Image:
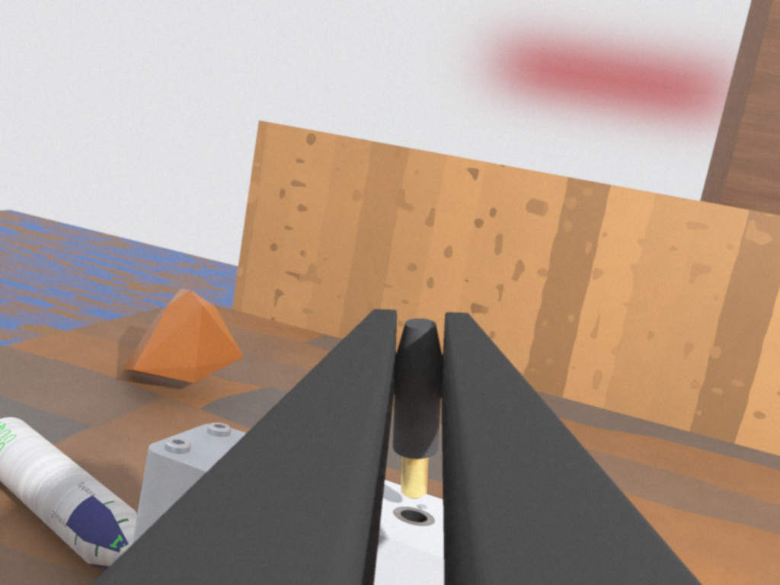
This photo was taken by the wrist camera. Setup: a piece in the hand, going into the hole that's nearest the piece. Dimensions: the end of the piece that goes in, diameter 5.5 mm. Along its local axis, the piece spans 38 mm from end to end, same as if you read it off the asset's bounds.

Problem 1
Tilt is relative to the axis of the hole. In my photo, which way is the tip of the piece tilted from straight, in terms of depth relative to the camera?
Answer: Away from the camera

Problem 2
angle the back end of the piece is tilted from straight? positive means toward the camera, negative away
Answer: +11°
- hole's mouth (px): [413, 516]
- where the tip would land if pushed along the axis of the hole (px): [410, 510]
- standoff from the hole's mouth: 3.7 mm
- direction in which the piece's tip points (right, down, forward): [-0.03, 0.95, 0.30]
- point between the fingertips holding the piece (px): [419, 349]
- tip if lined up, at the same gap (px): [417, 499]

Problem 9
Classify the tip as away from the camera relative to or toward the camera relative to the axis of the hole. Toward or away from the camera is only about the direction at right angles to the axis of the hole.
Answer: away
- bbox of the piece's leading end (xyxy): [404, 489, 422, 499]
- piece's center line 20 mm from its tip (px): [417, 408]
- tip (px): [413, 494]
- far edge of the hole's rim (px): [415, 510]
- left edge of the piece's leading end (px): [404, 493]
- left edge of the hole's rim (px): [400, 512]
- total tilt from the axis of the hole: 14 deg
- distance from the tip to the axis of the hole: 2.6 mm
